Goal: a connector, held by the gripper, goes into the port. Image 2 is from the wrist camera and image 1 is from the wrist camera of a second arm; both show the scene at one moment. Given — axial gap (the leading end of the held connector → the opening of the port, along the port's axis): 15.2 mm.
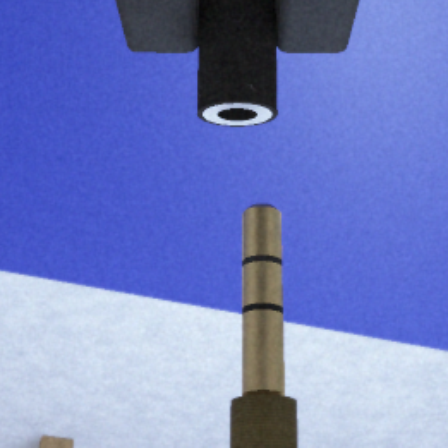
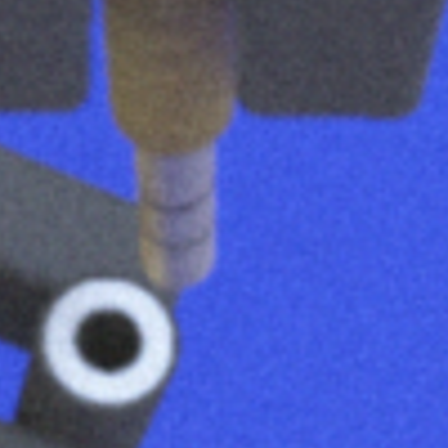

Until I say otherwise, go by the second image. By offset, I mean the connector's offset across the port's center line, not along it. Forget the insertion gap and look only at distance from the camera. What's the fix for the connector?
Move it toward the camera.
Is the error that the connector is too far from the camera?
Yes
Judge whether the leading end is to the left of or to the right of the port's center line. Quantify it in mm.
right, 3.2 mm
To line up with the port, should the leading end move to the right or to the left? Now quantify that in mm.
left, 3.2 mm
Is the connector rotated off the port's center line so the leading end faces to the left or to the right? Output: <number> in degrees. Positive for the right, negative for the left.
+9.6
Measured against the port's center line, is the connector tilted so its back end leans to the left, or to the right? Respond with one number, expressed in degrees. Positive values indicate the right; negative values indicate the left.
-9.6
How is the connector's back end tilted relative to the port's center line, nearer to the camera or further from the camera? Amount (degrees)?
further, 0.3°
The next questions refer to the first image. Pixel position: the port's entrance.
(237, 114)
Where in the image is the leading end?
(261, 208)
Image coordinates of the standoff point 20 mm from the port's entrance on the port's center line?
(237, 234)
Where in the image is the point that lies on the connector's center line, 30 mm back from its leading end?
(263, 401)
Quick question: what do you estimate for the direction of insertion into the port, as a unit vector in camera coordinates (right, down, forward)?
[0.00, -0.92, 0.40]
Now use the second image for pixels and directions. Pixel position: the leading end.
(178, 259)
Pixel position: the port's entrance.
(108, 340)
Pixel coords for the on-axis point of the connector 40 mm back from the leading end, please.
(170, 35)
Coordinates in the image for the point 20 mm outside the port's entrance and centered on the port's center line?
(135, 266)
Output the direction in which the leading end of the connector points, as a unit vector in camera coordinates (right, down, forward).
[0.01, 0.47, 0.88]
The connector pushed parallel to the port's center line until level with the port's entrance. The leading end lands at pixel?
(155, 316)
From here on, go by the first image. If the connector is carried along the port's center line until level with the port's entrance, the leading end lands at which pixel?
(260, 120)
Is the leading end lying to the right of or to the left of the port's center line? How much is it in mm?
right, 4.0 mm
